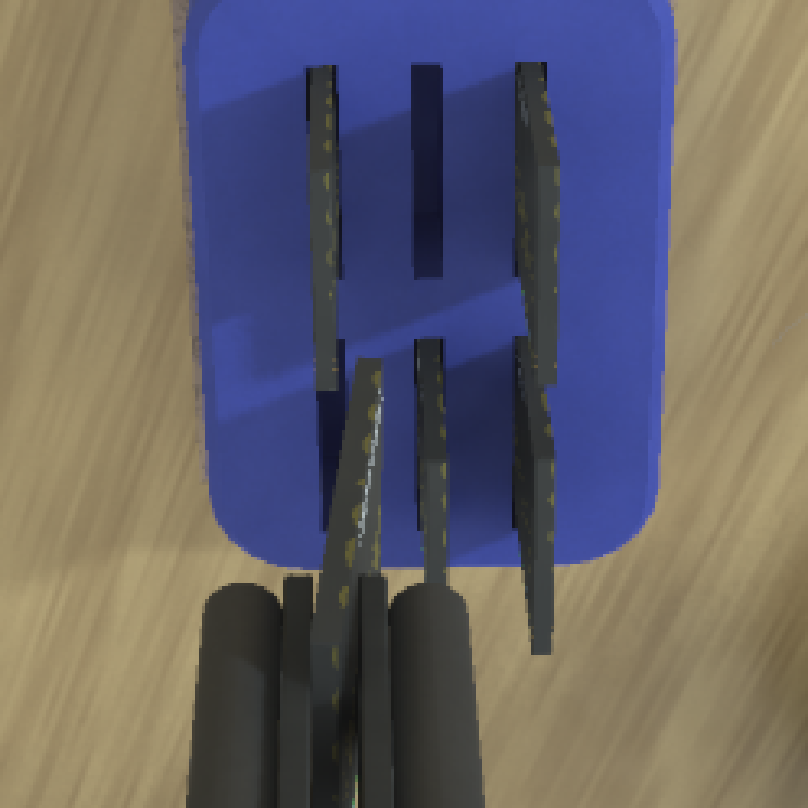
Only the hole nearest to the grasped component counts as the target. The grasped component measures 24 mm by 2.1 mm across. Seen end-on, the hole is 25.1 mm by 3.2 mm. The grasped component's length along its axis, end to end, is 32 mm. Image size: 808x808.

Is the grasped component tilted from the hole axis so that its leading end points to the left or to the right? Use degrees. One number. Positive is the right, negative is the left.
6
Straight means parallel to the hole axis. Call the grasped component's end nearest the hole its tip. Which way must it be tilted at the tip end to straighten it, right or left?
left
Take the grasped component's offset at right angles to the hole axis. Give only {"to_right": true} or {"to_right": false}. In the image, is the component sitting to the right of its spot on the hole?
{"to_right": false}
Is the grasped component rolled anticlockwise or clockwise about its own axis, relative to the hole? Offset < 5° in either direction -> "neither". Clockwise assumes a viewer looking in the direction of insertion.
neither
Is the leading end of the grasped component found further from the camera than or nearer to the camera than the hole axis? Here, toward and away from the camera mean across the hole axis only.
Further
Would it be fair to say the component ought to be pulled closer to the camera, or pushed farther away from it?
pulled
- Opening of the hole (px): (427, 173)
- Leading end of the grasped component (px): (369, 479)
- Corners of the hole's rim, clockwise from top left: (410, 64), (442, 63), (443, 278), (413, 279)
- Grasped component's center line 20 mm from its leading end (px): (343, 655)
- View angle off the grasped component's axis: 39°
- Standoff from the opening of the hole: 42.6 mm
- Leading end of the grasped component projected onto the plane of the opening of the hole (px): (364, 203)
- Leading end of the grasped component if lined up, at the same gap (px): (446, 444)
